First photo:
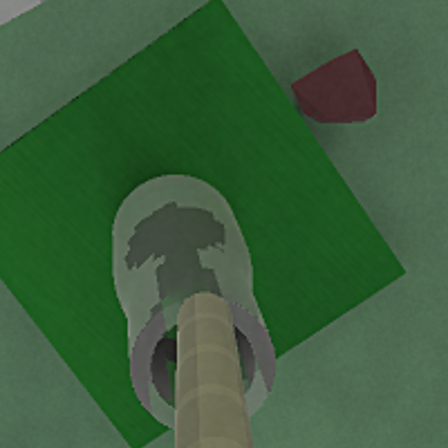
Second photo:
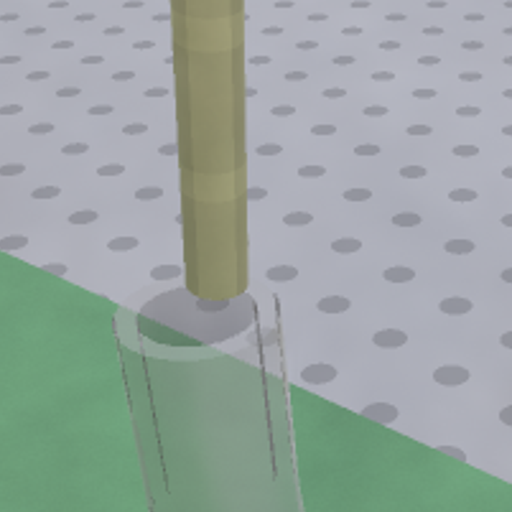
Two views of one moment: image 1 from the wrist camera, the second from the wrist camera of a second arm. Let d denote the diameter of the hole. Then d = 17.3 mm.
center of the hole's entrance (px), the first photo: (203, 366)
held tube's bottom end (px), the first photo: (204, 318)
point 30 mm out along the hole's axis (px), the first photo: (218, 439)
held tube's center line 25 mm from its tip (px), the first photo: (207, 358)
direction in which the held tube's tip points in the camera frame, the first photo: [0.06, -0.18, 0.98]
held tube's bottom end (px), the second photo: (216, 282)
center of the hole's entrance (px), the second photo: (197, 314)
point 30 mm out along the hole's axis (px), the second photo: (167, 117)
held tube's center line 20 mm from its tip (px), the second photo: (212, 146)
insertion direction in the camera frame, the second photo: [0.02, 0.81, 0.58]
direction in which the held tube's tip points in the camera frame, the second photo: [-0.08, 0.77, 0.63]
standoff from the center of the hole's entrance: 11.4 mm
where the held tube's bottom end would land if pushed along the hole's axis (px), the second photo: (226, 354)
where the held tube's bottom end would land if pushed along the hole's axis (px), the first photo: (199, 297)
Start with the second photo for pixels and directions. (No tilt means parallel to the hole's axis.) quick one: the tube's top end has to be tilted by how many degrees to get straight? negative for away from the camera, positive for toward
-5°
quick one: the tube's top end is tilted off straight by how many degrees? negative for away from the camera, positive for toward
+5°
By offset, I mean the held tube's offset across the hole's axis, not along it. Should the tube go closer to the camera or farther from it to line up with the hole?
Farther
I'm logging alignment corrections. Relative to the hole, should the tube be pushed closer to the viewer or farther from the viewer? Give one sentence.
It should be pushed farther from the viewer.
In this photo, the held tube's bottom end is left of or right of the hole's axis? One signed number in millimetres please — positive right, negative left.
3.3
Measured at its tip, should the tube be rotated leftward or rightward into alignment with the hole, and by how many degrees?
Rightward, 5°
